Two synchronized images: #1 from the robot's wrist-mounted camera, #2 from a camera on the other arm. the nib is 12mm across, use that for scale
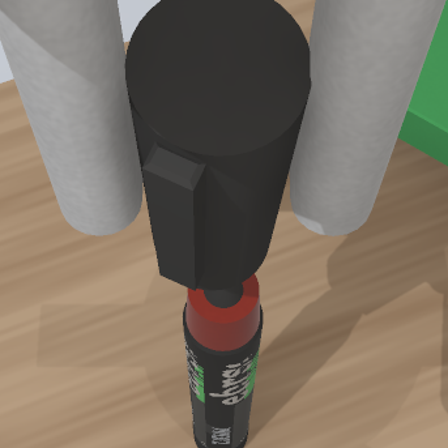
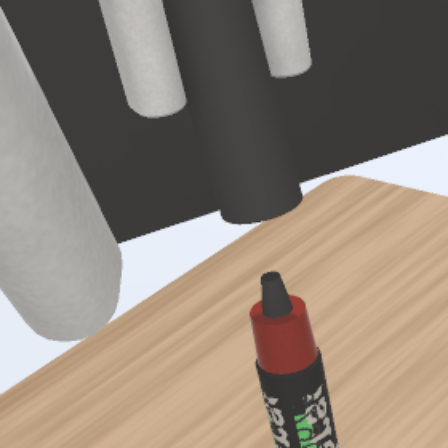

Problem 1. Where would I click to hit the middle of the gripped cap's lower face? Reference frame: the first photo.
(211, 234)
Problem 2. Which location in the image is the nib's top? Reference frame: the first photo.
(223, 269)
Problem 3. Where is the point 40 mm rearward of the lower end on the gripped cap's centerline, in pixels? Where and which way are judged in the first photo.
(218, 75)
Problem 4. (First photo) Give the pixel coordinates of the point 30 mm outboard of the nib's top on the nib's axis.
(226, 153)
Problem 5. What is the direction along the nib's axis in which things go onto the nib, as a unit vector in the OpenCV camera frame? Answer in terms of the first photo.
[-0.01, 0.33, 0.95]
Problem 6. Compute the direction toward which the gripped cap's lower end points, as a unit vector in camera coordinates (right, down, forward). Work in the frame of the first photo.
[-0.03, 0.18, 0.98]
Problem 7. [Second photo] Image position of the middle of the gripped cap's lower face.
(262, 208)
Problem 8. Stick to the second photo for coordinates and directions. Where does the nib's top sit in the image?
(270, 276)
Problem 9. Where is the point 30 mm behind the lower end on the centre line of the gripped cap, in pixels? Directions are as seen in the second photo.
(211, 30)
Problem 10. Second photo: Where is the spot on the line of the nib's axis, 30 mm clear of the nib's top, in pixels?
(236, 117)
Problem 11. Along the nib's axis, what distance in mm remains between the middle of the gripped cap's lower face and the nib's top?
13 mm
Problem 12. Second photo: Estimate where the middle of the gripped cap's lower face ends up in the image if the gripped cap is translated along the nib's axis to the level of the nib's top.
(276, 271)
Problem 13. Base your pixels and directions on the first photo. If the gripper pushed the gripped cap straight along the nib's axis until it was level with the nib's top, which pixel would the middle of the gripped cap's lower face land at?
(212, 275)
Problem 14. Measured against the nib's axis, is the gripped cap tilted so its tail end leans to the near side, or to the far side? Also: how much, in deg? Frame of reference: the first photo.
near side, 8°
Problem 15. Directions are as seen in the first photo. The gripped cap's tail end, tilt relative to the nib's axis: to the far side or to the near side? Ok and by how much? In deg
near side, 8°
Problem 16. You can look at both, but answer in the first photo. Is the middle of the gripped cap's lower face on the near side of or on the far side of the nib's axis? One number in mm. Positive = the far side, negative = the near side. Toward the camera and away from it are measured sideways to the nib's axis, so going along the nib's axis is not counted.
-1
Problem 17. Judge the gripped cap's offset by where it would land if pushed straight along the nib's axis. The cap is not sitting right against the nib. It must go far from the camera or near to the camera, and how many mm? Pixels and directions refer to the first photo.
Far from the camera, by 1 mm.
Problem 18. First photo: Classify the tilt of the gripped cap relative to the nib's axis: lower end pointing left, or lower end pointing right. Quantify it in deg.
left, 1°
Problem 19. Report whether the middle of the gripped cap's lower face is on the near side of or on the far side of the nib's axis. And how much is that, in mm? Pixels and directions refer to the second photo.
far side, 1 mm
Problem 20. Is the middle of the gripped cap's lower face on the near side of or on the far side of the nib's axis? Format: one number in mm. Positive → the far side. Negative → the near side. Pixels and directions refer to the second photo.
1
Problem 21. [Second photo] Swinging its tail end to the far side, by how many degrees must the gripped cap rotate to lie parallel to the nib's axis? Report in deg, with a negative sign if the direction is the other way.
-8
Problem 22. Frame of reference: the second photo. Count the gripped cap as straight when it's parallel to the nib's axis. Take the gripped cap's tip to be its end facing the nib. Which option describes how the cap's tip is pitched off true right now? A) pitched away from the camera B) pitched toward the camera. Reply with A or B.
B
